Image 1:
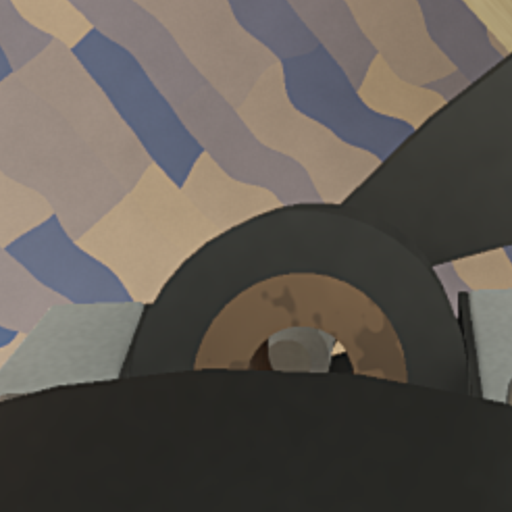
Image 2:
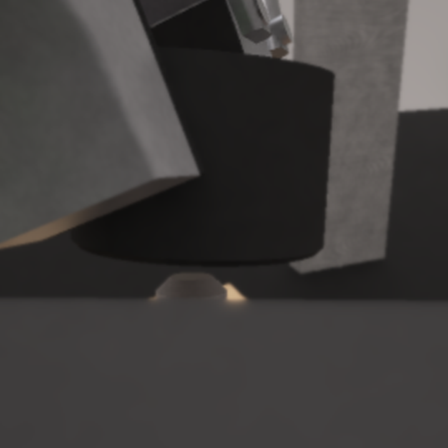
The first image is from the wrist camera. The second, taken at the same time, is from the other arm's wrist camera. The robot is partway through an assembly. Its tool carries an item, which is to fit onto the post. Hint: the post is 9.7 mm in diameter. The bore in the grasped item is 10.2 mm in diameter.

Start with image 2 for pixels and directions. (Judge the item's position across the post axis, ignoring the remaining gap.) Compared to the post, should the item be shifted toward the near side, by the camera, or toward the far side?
Toward the far side, 4.4 mm.

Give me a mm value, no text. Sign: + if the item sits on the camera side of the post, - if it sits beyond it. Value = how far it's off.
4.4

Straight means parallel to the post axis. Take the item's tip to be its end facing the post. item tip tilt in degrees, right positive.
-2.3

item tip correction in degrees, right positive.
2.3

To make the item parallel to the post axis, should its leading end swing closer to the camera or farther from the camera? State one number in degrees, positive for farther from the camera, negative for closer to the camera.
-0.9

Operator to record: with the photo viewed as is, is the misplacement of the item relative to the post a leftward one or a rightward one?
Rightward
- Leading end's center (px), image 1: [314, 345]
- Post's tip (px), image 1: [286, 365]
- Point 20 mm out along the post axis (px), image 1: [268, 412]
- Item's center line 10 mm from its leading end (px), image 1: [308, 362]
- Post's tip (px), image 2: [191, 276]
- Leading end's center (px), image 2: [201, 245]
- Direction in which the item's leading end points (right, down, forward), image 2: [-0.05, 0.95, 0.30]
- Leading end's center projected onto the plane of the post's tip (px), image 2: [202, 282]
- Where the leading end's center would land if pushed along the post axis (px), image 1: [316, 337]
